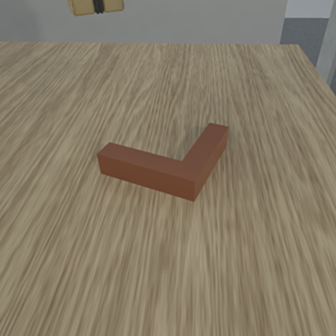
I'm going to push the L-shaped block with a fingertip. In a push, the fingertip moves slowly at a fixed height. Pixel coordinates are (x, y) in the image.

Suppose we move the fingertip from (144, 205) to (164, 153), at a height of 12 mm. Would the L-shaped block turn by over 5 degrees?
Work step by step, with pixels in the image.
In the image, it goes mostly up.
The center of mass is at (174, 162).
The push's line passes left of the center of mass.
Pushing up, left of the center of mass, turns it clockwise.
Answer: Yes.
